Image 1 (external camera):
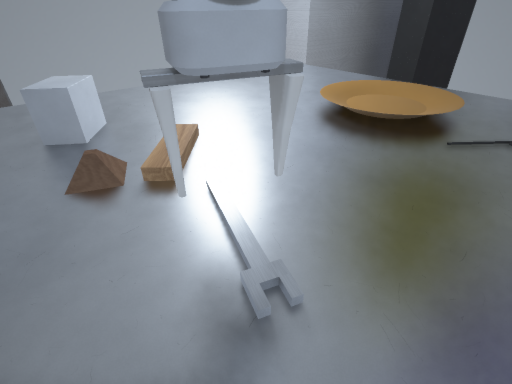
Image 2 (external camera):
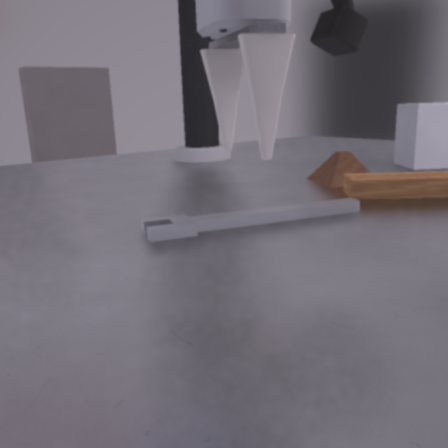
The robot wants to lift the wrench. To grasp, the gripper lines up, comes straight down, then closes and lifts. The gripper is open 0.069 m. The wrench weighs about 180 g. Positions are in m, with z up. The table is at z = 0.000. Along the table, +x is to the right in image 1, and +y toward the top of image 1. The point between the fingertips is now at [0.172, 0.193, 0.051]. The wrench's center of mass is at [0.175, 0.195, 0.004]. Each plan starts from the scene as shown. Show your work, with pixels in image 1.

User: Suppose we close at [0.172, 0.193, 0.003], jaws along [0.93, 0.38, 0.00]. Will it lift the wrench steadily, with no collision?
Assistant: Open fingertips: [194, 245] and [274, 223]
Their height above the table: 0.003 m
Way in: clear.
The fingers overlap it by 0.006 m from their tips.
Width at the pads: 0.013 m
Once gripped, the pads press on it head-on.
Weight: about 180 g
Center of mass: [240, 231], 0.001 m horizontally from the middle of where it's gripped
The pads can hold that.
Answer: Yes.

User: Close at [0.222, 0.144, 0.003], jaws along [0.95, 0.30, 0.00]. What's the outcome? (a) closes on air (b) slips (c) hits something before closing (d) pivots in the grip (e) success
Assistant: Open fingertips: [257, 294] and [349, 269]
Their height above the table: 0.003 m
Way in: a finger hits the wrench at [250, 289].
Answer: c

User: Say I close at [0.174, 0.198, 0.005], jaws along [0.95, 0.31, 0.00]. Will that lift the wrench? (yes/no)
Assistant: Open fingertips: [198, 237] and [277, 220]
Their height above the table: 0.005 m
Way in: clear.
The fingers overlap it by 0.004 m from their tips.
Width at the pads: 0.013 m
Once gripped, the pads press on it head-on.
Weight: about 180 g
Center of mass: [240, 231], 0.003 m horizontally from the middle of where it's gripped
The pads can hold that.
Answer: yes

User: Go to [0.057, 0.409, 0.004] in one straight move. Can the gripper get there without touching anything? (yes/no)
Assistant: Path of the gripper's tip: [233, 184] to [166, 136]
Height above the table: 0.051 m to 0.004 m
After 0.217 m, a finger hits the bar at [194, 129].
Answer: no

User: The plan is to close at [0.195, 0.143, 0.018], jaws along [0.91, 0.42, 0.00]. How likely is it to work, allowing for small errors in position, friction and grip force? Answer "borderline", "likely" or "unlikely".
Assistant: Open fingertips: [216, 285] and [311, 250]
Their height above the table: 0.018 m
Way in: clear.
Between the pads: nothing. They close 0.010 m short of it.
Answer: unlikely

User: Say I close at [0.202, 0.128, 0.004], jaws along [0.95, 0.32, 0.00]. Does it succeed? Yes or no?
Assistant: Open fingertips: [225, 317] and [327, 285]
Their height above the table: 0.004 m
Way in: clear.
The fingers overlap it by 0.004 m from their tips.
Width at the pads: 0.031 m
Once gripped, the pads press on it head-on.
Weight: about 180 g
Center of mass: [240, 231], 0.073 m horizontally from the middle of where it's gripped
The pads can hold that.
Answer: Yes

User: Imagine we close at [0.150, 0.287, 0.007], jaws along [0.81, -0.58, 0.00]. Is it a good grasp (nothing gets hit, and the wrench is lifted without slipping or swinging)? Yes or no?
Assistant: Open fingertips: [199, 166] and [246, 183]
Their height above the table: 0.007 m
Way in: clear.
Between the pads: nothing. They close 0.003 m to the side of it.
Answer: No
